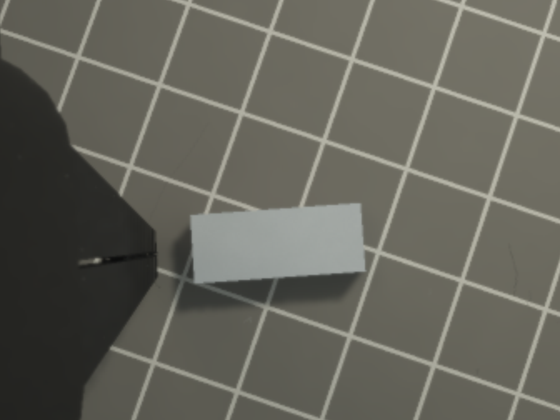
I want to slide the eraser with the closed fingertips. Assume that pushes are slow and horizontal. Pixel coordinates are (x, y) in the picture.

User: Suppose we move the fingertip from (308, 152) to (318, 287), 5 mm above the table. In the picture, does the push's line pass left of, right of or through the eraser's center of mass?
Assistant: Right of it

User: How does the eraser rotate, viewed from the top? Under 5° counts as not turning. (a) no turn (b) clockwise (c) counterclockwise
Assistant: b
